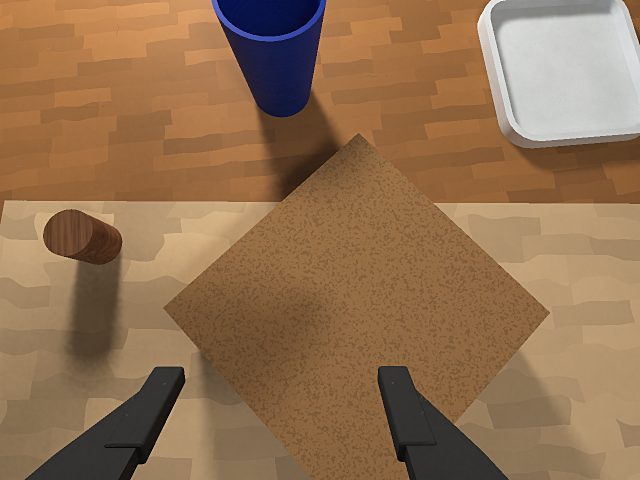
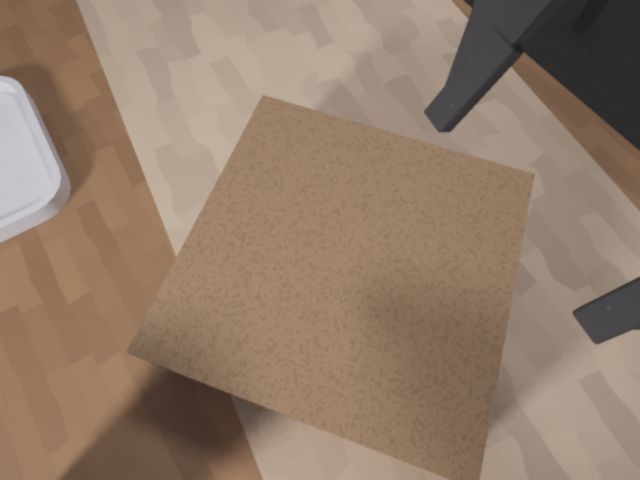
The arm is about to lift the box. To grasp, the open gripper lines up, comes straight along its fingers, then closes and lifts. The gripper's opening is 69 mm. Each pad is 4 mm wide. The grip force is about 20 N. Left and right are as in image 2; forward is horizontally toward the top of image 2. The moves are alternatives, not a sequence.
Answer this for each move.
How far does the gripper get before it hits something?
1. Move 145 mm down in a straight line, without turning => About 100 mm
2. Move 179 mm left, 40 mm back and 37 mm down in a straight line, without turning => All the way
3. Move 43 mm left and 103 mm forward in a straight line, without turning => All the way
